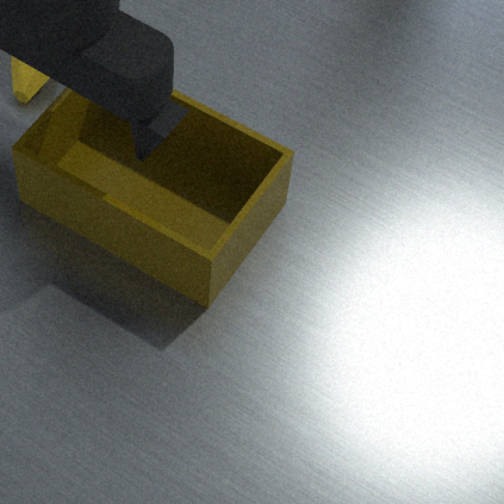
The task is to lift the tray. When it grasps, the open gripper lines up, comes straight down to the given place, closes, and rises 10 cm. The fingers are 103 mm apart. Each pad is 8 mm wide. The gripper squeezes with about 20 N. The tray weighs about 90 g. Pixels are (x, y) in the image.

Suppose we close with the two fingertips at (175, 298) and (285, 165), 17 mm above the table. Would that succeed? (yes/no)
yes
